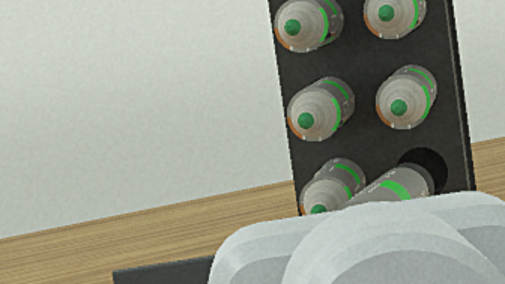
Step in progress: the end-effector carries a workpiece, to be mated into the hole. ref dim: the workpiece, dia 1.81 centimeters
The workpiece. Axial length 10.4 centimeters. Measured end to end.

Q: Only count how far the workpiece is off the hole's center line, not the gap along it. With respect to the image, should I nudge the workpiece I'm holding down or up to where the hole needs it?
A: up
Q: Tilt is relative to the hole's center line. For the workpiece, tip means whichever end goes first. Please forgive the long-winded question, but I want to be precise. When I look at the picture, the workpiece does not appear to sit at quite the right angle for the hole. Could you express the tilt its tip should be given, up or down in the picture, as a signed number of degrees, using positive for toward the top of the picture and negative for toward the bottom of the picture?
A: -3°
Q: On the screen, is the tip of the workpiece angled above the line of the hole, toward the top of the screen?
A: Yes
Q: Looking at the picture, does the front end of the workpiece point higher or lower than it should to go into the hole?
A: higher
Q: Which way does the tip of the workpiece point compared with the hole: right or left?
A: Right
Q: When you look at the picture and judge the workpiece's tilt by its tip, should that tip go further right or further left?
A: The tip should go further left.
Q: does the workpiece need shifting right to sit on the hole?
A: yes
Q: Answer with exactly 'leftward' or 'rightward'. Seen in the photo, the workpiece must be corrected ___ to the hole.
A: rightward
